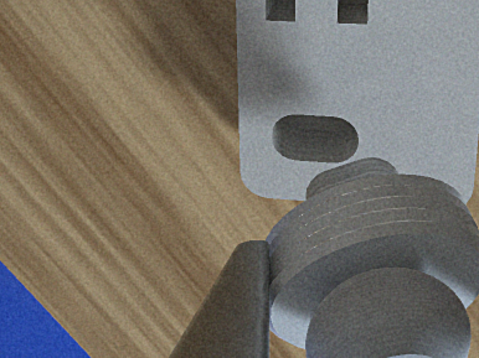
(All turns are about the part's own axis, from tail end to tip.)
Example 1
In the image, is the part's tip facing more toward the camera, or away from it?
away
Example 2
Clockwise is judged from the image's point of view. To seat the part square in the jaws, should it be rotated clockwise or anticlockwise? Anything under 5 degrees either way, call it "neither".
clockwise
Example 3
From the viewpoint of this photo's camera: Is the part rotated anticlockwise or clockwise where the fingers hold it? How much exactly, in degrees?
20.3 degrees anticlockwise
